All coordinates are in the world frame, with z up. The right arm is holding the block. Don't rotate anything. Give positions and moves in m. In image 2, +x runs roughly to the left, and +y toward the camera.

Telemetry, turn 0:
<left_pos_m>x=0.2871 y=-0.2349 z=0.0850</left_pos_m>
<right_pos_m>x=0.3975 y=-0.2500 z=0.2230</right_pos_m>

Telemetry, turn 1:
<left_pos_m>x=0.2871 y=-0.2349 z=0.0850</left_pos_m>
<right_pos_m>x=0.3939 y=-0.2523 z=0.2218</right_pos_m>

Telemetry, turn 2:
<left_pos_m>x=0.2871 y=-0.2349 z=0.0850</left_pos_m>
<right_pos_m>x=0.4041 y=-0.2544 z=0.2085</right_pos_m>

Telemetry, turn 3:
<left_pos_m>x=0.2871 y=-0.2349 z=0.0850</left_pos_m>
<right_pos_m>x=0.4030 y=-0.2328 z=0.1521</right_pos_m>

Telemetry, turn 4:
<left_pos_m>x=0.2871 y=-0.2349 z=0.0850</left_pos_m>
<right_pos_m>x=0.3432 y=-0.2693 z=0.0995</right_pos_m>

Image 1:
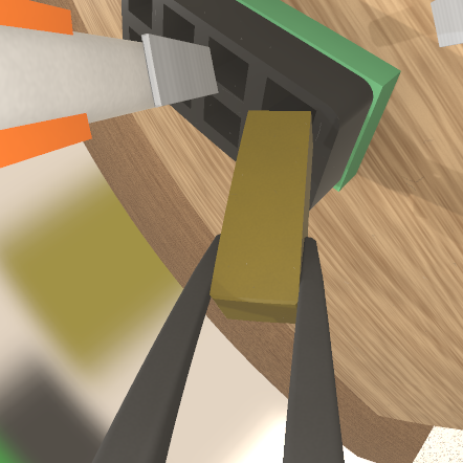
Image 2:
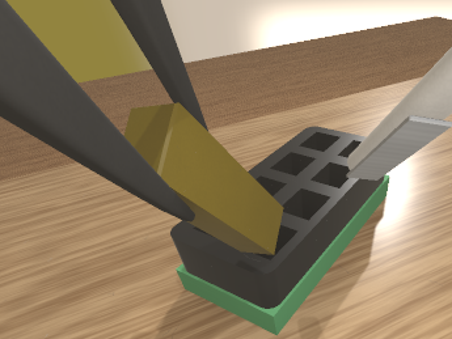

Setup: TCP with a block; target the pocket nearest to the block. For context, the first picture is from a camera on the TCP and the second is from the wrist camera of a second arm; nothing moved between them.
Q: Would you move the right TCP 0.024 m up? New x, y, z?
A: x=0.3432 y=-0.2693 z=0.1235
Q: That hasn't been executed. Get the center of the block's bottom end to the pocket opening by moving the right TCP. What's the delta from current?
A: x=-0.0018 y=-0.0056 z=-0.0102
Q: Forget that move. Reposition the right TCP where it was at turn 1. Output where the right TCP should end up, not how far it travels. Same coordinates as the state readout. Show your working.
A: Now at x=0.3432 y=-0.2693 z=0.0995
Move by x=0.0507 y=0.0170 z=0.1223
x: 0.3432 + 0.0507 = 0.3939
y: -0.2693 + 0.0170 = -0.2523
z: 0.0995 + 0.1223 = 0.2218
=> x=0.3939 y=-0.2523 z=0.2218
